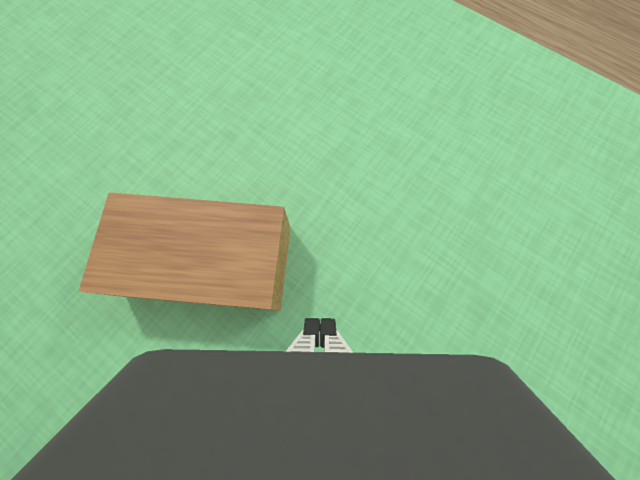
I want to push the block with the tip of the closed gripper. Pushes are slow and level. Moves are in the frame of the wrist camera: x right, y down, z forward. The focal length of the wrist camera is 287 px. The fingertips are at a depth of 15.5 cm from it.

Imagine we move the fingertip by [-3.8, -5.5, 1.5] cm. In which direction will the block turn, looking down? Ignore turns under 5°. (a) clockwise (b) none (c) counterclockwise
c

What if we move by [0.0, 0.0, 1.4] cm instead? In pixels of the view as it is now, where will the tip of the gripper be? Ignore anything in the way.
[320, 317]
